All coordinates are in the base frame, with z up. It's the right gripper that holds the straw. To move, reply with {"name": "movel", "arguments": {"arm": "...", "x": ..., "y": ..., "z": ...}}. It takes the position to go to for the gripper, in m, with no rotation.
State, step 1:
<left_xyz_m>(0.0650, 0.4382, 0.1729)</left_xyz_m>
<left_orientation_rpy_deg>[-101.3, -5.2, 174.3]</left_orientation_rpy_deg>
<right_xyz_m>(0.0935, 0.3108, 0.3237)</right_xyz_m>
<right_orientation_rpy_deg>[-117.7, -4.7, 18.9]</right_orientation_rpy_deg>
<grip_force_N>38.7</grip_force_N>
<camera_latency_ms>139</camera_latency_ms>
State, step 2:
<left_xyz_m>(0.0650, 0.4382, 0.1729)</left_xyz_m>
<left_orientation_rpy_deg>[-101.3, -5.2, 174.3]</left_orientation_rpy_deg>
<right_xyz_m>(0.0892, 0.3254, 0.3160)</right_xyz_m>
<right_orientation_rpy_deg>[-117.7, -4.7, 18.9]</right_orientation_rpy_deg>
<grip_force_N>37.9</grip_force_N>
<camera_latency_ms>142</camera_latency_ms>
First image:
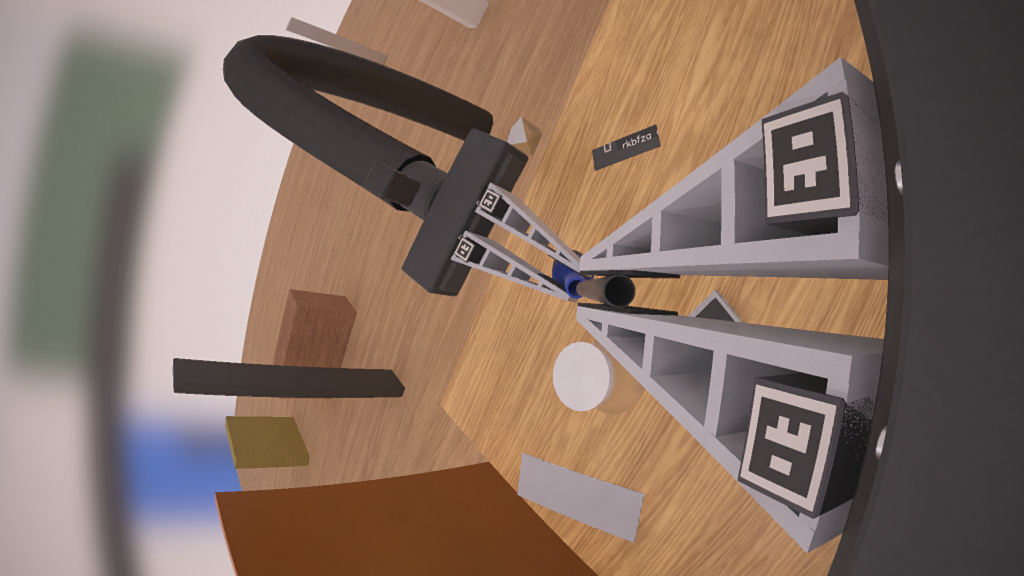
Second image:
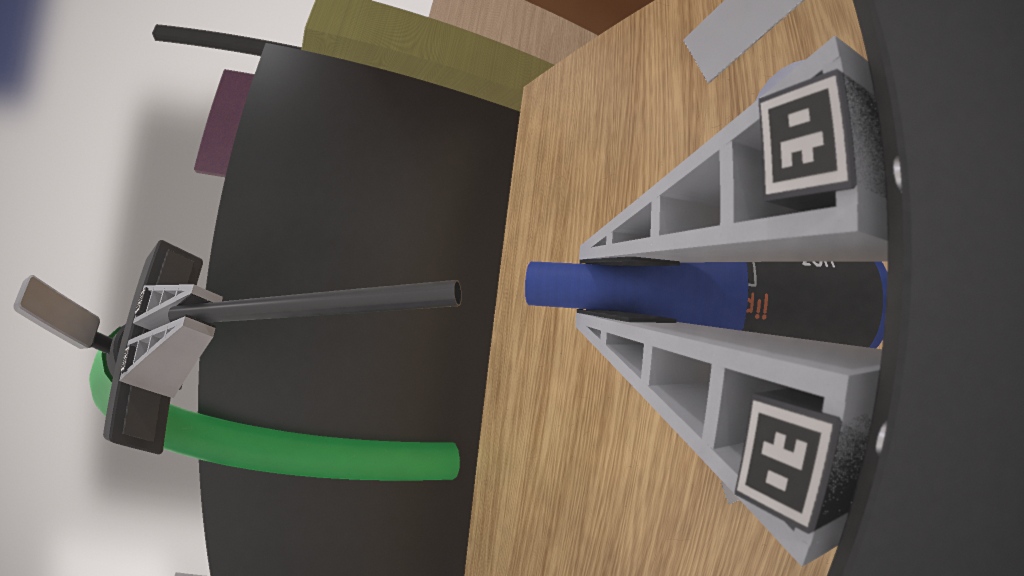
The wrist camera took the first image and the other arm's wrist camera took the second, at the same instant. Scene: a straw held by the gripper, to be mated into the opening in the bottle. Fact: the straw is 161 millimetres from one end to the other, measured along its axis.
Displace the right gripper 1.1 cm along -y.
{"name": "movel", "arguments": {"arm": "right", "x": 0.0892, "y": 0.3144, "z": 0.3160}}
